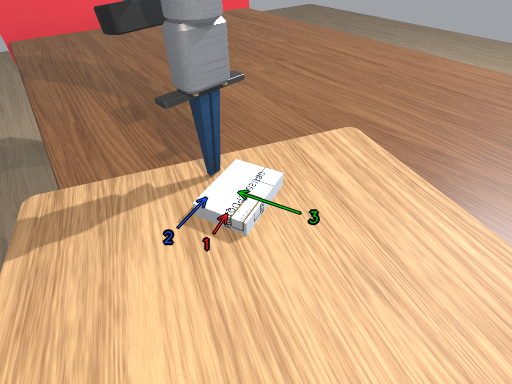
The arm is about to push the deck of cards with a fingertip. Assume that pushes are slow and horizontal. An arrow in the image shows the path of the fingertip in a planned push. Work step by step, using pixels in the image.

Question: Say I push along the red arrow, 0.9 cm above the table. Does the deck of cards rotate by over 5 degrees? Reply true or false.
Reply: Center of mass: (240, 193)
Path: (214, 233) to (226, 214)
The line of the push goes through the center of mass.
That leaves almost no lever to turn it.
Answer: false
